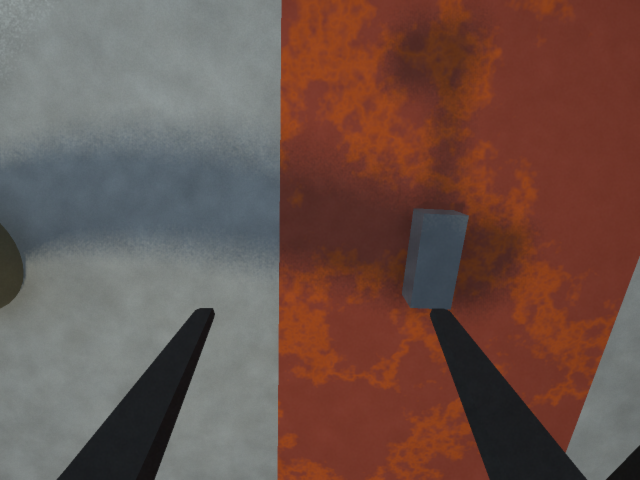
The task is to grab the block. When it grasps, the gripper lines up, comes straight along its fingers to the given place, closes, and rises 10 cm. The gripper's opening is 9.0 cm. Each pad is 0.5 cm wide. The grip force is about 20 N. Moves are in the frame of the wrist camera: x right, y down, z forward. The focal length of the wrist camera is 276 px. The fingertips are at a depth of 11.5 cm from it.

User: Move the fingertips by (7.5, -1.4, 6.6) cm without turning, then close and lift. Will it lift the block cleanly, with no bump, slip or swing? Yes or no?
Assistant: Yes

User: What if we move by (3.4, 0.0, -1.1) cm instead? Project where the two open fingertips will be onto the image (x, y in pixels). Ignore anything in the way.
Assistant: (292, 318) and (531, 319)

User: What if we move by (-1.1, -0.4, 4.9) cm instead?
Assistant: (226, 283) and (378, 284)

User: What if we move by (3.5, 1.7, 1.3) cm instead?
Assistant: (300, 341) and (496, 342)
